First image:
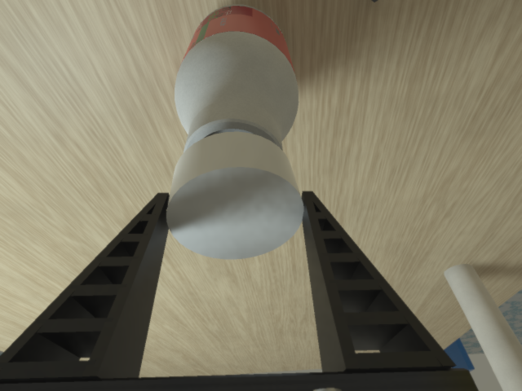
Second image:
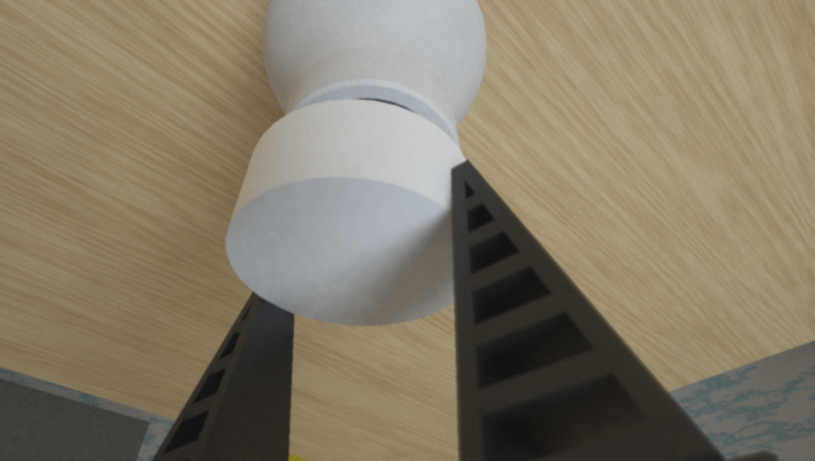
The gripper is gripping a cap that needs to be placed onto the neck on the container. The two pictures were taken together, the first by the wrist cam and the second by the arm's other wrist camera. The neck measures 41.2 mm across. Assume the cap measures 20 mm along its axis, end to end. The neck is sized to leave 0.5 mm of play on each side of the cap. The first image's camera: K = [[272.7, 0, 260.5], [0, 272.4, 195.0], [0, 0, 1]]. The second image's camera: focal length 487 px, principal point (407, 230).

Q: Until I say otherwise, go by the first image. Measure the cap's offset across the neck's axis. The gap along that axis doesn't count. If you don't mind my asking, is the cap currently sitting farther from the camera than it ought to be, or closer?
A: farther
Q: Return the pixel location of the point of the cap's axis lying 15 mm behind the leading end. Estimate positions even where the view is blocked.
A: (236, 211)
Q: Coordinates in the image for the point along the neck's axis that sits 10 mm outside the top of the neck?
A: (233, 180)
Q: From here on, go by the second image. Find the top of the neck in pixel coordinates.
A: (369, 164)
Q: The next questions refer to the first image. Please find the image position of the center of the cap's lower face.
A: (234, 183)
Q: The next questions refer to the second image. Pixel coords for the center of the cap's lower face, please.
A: (362, 190)
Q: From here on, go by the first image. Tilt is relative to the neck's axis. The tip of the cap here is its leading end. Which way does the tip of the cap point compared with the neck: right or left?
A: Left
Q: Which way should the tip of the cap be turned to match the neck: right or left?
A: Right
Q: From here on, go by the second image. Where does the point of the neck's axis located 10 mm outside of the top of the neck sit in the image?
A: (367, 193)
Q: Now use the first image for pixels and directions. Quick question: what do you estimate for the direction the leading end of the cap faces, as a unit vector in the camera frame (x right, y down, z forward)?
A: [-0.11, -0.68, 0.72]
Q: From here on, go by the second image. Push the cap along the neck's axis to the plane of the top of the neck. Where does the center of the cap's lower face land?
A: (364, 161)
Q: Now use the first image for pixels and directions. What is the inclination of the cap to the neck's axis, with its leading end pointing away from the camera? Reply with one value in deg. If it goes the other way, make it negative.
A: +3
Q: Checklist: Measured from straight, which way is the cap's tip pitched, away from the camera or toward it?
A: The tip is pitched 3° away from the camera.
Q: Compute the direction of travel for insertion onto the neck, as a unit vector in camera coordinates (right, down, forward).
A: [-0.03, -0.72, 0.69]
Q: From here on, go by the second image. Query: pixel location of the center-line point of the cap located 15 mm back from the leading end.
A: (355, 246)
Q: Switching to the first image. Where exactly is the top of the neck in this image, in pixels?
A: (234, 164)
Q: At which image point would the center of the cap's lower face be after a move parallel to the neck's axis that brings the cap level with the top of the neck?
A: (235, 166)
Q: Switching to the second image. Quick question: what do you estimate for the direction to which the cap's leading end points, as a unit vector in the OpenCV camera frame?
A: [0.02, -0.77, 0.64]
